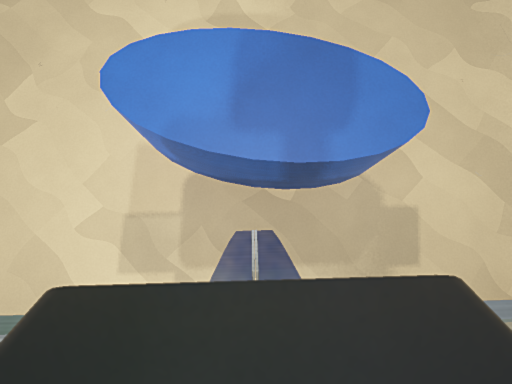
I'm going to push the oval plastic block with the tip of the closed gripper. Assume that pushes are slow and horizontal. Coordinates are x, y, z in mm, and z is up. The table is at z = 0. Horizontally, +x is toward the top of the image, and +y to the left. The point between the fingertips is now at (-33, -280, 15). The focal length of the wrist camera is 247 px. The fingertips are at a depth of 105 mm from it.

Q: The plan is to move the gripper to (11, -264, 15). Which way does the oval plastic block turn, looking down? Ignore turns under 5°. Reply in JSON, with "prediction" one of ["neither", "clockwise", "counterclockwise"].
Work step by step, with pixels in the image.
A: The push goes from (254, 235) to (220, 139).
In the image, it goes mostly up.
The center of mass is at (260, 118). Projected to the push's height, it's at (260, 124).
The push's line passes left of the center of mass.
Pushing up, left of the center of mass, turns it clockwise.
Answer: {"prediction": "clockwise"}

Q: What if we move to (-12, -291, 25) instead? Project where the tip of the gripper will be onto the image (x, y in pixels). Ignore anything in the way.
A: (279, 180)

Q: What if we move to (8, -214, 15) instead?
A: (112, 144)

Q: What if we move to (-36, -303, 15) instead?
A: (308, 241)

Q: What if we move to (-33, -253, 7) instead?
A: (194, 236)
